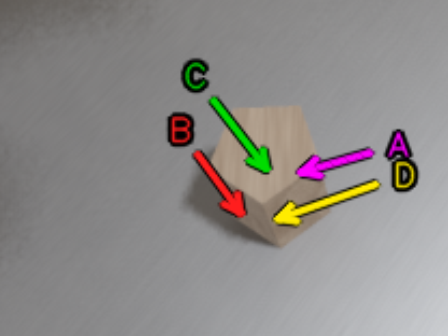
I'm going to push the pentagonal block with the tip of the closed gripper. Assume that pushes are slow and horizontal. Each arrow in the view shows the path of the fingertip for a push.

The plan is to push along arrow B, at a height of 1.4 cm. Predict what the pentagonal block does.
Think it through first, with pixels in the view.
The push goes from (197, 154) to (240, 213).
In the view, it goes mostly down.
The center of mass is at (274, 175). Projected to the push's height, it's at (277, 184).
The push's line passes left of the center of mass.
Pushing down, left of the center of mass, turns it counterclockwise.
Answer: It slides, and turns counterclockwise by about 35° (seen from above).
